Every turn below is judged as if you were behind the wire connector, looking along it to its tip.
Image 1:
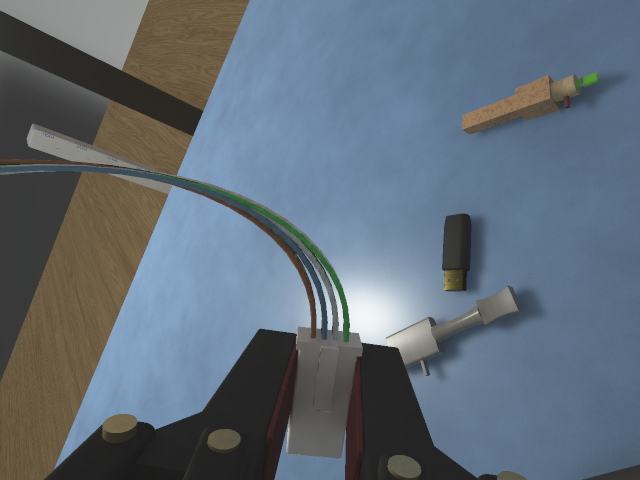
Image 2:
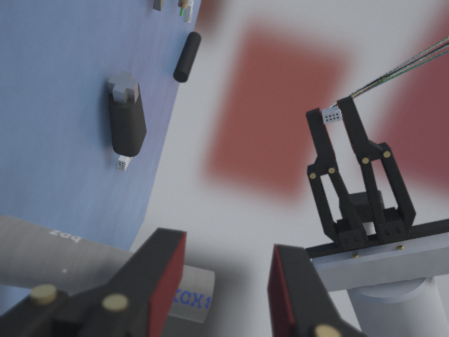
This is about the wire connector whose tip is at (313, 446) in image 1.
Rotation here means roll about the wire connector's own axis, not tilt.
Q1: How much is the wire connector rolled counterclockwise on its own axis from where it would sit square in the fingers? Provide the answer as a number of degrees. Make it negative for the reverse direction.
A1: +6
